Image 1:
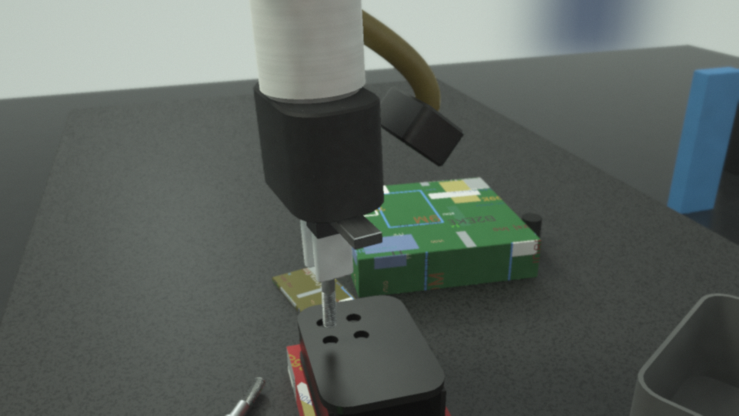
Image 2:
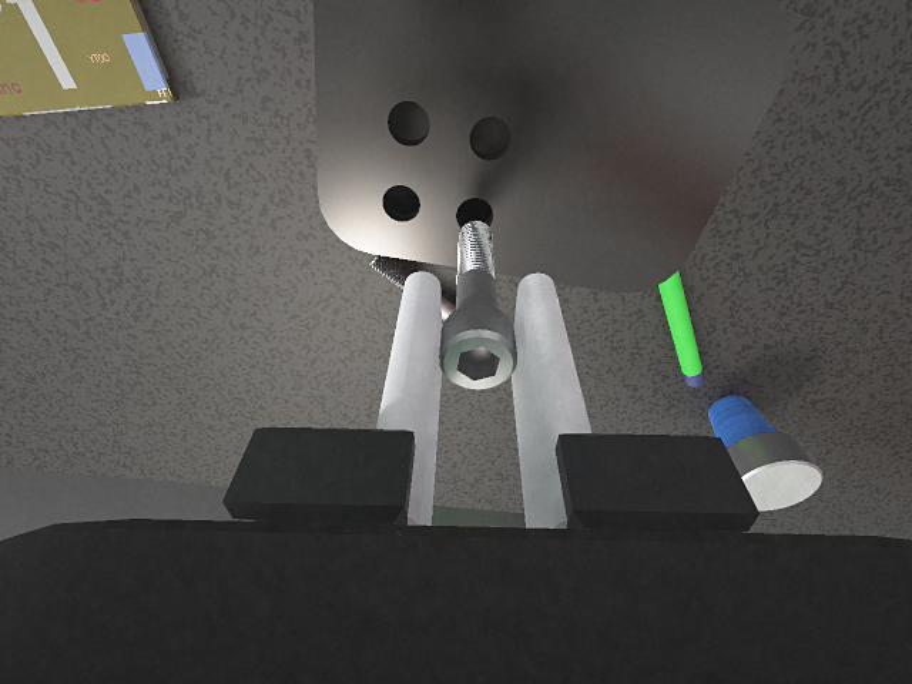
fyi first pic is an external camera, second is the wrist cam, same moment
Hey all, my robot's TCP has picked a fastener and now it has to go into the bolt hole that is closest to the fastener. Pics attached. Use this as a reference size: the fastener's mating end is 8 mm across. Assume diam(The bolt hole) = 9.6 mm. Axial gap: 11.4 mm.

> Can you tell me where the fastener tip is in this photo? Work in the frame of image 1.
[329, 324]
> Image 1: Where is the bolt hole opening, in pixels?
[330, 340]
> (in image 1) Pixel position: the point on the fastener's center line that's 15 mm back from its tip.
[329, 302]
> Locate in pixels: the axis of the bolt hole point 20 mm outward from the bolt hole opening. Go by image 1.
[329, 311]
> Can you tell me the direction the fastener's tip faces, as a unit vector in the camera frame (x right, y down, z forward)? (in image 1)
[0.01, 0.91, 0.42]
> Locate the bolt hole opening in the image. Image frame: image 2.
[474, 216]
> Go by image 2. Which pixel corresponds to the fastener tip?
[475, 235]
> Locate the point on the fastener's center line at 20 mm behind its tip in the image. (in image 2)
[476, 278]
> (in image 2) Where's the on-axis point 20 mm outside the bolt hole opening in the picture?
[475, 252]
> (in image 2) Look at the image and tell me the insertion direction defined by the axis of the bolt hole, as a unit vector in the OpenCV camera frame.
[0.02, -0.62, 0.79]
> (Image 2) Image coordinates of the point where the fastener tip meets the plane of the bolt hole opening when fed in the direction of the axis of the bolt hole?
[474, 216]
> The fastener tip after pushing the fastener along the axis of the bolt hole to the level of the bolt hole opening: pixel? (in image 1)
[330, 340]
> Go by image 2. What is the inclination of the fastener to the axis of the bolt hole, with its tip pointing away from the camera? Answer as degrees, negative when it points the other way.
0
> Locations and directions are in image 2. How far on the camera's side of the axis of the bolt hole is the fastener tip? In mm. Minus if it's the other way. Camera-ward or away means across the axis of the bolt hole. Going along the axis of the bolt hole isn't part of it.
0
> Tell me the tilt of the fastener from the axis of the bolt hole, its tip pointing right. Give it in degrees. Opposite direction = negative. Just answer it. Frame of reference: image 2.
0
